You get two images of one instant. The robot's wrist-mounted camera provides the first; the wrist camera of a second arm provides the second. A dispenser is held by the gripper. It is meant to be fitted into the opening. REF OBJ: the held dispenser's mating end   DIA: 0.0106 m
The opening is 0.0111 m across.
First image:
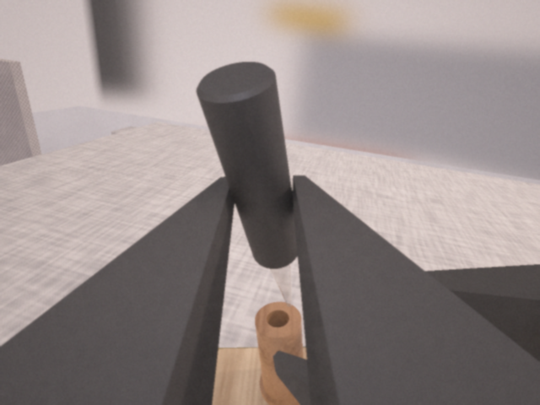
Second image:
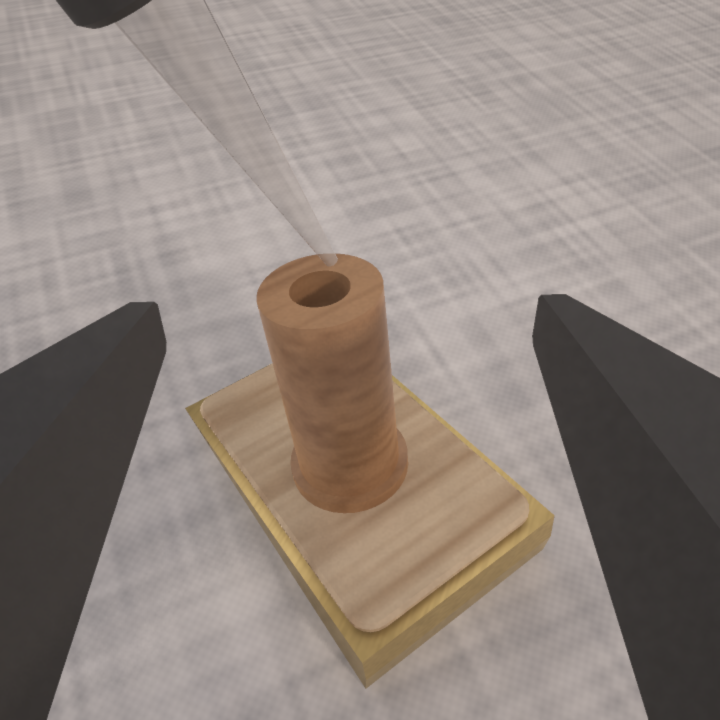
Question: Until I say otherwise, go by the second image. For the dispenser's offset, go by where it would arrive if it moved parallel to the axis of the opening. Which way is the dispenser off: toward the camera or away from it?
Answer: Toward the camera, 5.4 mm.
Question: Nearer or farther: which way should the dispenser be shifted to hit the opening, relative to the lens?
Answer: Farther
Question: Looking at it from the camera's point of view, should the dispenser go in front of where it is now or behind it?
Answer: behind
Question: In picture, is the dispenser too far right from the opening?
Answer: Yes
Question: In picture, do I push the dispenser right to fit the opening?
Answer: No
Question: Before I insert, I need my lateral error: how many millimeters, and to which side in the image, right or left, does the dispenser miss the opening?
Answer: 2.7 mm, right
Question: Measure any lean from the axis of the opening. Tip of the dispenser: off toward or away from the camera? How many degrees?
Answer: Away, 6.8°
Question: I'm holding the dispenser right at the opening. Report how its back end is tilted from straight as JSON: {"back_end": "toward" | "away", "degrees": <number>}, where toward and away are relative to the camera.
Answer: {"back_end": "toward", "degrees": 6.8}
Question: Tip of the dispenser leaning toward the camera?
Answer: No
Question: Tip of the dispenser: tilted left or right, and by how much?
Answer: Right by 20.5°
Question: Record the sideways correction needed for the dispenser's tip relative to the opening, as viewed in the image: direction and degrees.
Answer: Left, 20.5°
